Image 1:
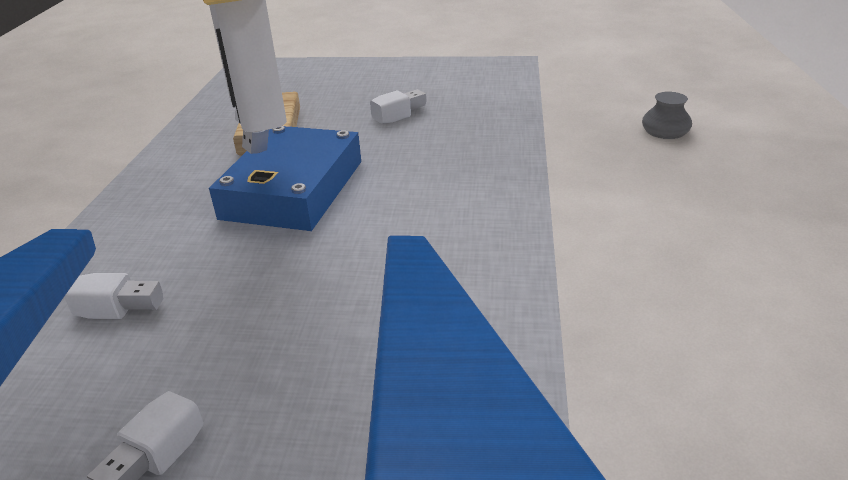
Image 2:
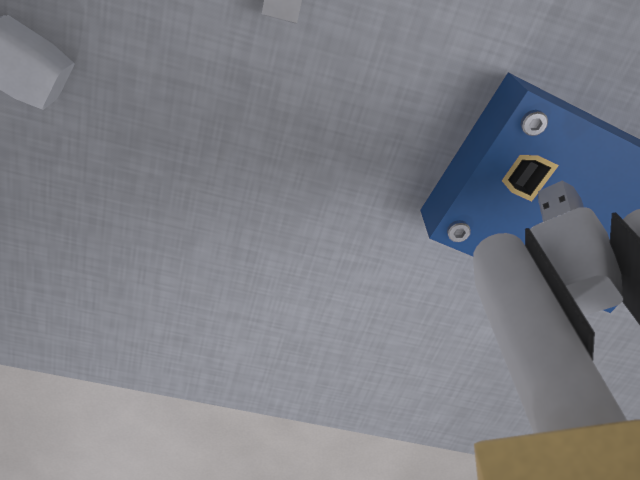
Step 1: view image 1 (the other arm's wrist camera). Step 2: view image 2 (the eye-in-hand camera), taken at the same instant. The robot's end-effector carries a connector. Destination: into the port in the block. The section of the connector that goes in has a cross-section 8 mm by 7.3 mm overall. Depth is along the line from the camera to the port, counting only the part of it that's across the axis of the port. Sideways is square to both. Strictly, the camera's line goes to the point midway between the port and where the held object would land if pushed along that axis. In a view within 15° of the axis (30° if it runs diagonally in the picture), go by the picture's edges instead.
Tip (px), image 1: [253, 148]
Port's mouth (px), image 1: [261, 176]
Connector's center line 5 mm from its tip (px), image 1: [254, 138]
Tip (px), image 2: [556, 195]
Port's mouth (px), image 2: [527, 175]
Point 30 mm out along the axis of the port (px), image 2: [575, 240]
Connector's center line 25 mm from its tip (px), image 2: [579, 280]
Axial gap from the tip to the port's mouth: 12 mm
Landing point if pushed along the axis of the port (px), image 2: [538, 172]
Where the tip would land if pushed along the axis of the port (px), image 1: [259, 174]
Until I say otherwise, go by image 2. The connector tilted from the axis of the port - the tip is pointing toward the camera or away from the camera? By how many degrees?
Toward, 6°
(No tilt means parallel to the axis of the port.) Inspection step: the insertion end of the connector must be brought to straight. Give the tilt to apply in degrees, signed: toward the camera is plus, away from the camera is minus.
-6°
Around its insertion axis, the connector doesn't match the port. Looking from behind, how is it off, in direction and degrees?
Clockwise by 25°
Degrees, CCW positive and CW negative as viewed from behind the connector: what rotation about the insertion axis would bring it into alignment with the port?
25°
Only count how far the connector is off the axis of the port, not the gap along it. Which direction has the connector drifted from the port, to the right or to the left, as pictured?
It has drifted to the right.
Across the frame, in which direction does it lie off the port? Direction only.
right
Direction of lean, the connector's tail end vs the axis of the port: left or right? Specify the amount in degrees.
Left, 15°
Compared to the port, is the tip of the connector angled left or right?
Right.
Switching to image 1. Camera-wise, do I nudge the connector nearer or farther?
nearer
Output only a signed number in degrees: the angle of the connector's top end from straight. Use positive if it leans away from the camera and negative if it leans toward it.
-9
